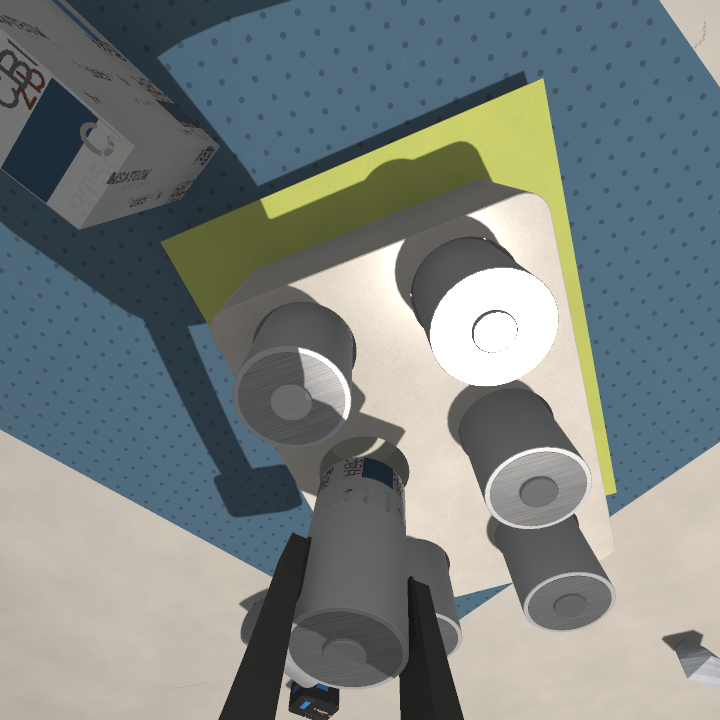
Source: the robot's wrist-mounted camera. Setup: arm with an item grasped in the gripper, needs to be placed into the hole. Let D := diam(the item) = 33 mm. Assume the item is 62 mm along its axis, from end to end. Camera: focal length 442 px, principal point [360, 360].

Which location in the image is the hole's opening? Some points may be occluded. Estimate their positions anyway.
[364, 473]

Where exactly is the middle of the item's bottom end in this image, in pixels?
[361, 492]

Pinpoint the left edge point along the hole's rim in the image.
[319, 474]

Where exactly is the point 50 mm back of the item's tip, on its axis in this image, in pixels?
[349, 612]

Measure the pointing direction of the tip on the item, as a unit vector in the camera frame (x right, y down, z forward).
[0.08, -0.40, 0.91]

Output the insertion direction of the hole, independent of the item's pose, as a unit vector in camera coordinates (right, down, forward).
[0.00, -0.43, 0.90]

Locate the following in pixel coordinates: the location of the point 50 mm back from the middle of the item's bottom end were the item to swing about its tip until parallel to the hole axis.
[363, 616]

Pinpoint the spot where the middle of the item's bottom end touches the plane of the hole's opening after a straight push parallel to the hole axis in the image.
[361, 479]

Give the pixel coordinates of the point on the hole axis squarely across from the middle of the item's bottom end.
[364, 486]

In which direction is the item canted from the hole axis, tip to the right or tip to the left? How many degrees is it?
right, 5°

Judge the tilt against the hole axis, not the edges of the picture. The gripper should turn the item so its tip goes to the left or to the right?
So the tip goes to the left.

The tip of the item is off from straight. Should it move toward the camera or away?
toward

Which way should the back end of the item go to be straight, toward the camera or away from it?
Away from the camera, by 2°.

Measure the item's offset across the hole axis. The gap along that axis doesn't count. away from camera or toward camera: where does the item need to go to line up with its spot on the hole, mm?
toward camera, 2.9 mm

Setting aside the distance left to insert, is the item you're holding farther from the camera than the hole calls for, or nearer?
Farther

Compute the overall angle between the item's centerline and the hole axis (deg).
5°
